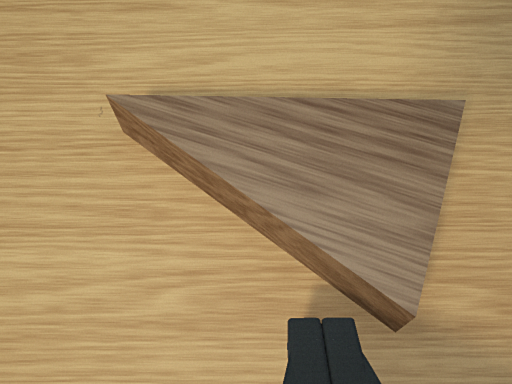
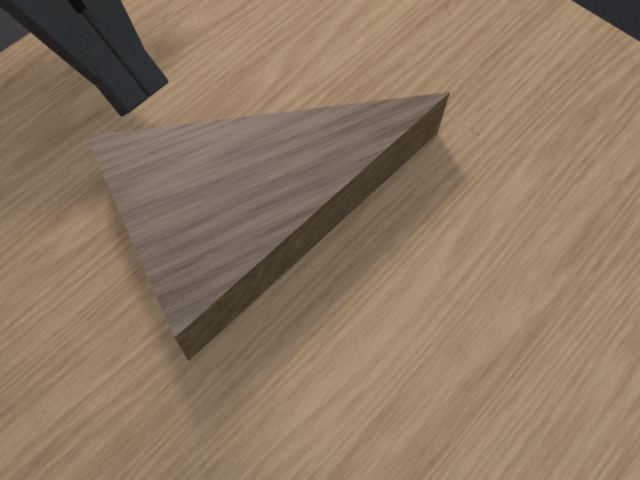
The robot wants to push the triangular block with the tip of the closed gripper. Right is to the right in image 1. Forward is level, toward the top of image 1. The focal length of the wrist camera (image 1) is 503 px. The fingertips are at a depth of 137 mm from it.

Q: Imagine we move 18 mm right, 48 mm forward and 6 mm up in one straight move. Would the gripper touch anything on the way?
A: Yes

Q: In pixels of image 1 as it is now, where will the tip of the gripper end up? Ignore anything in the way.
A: (372, 167)

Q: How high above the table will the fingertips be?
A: 21 mm

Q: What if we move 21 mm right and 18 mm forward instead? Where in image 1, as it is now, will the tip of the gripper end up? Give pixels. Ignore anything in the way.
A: (390, 270)
